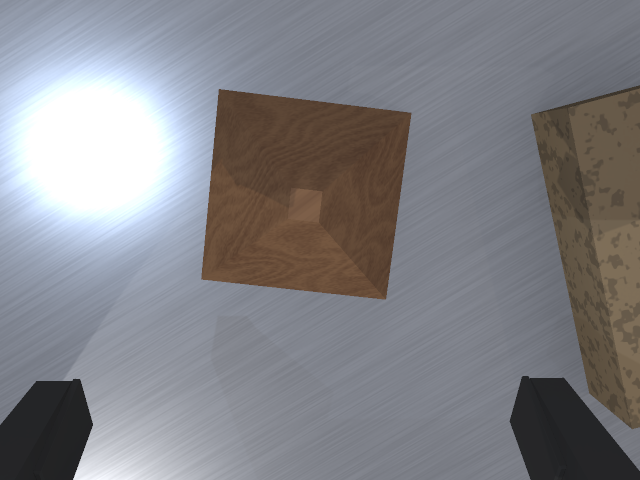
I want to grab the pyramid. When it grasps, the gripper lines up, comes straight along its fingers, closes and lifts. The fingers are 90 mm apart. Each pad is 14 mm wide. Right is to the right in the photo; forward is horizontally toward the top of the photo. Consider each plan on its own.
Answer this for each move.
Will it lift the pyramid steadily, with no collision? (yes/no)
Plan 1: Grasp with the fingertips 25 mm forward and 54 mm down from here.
no
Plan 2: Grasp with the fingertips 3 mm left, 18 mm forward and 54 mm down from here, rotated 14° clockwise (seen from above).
no
